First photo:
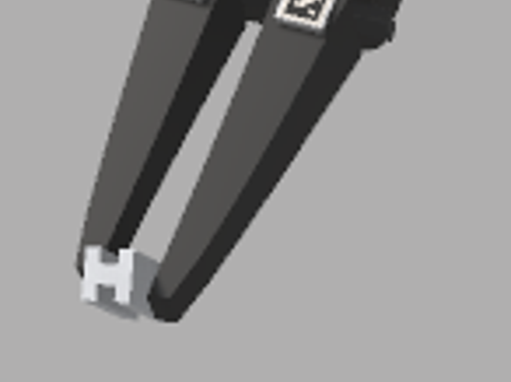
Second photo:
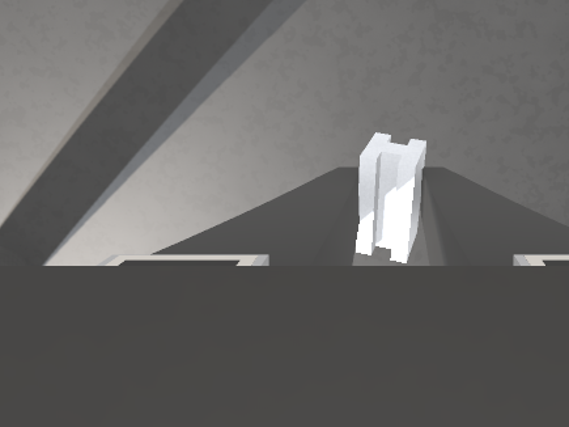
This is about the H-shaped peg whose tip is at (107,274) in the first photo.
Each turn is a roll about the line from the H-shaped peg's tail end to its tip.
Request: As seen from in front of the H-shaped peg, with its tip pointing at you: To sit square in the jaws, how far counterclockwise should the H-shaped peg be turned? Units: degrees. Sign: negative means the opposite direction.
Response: -15

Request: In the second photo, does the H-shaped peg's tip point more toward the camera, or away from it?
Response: Away
